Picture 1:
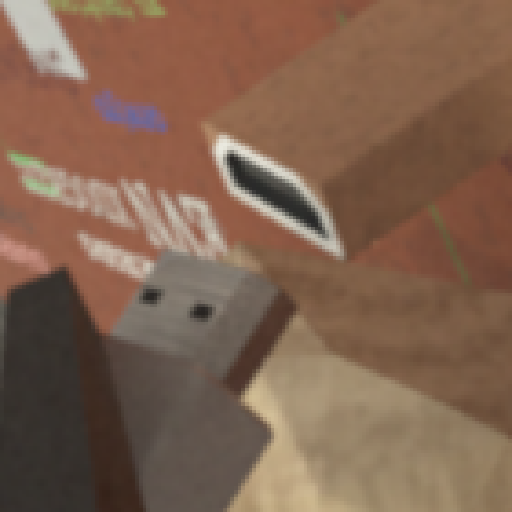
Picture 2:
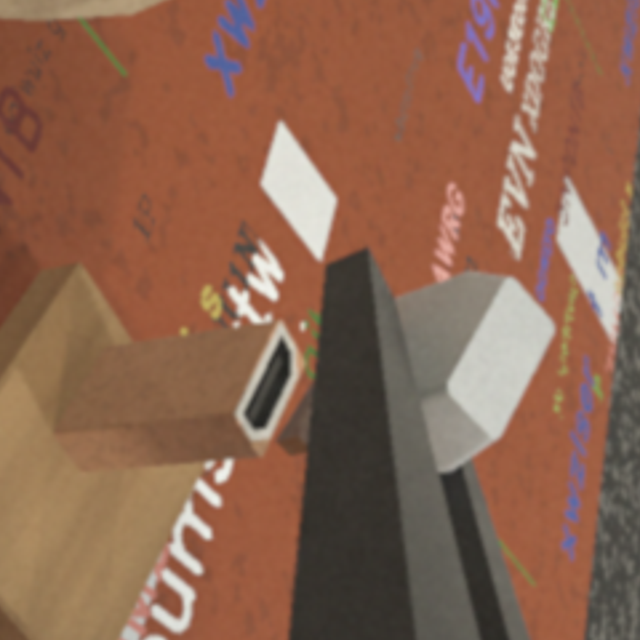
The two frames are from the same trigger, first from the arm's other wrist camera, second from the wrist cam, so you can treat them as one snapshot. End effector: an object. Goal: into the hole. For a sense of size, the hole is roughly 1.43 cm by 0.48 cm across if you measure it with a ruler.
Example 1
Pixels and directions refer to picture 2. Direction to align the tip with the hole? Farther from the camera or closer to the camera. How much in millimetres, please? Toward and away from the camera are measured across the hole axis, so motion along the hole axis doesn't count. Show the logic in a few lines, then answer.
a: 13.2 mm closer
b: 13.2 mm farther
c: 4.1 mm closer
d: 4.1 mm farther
Picture 2: tip at (314, 408), hole at (270, 386)
Picture 1: tip at (222, 272), hole at (271, 189)
Let g be the gap along the axis, d the offset away from picture 2's camera, and s the offset downward in picture 2
s ≈ 3.2 mm
In picture 2 it looks 4.8 mm out along the axis: 0.85 g + 0.53 d - 0.01 s = 4.8
In picture 1 it looks 3.1 mm across the axis (down is positive): -0.96 d - 0.27 s = 3.1
Solving: g = 8.3 mm, d = -4.1 mm
Answer: d

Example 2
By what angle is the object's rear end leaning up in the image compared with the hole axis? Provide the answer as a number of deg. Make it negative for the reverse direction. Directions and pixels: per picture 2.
6

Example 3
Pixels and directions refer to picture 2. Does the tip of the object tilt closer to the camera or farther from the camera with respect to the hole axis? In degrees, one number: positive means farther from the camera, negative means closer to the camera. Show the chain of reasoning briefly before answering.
If it were straight, the object would be seen about 60° from end-on
It's seen about 38° from end-on
Its rear end leans 60 - 38 = 22° closer to the camera, so its tip points farther from the camera
Answer: 22
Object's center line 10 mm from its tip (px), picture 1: (153, 381)
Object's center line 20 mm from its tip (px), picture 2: (430, 376)
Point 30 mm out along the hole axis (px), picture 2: (501, 358)
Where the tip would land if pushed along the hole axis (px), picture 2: (255, 415)
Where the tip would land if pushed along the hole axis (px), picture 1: (309, 212)
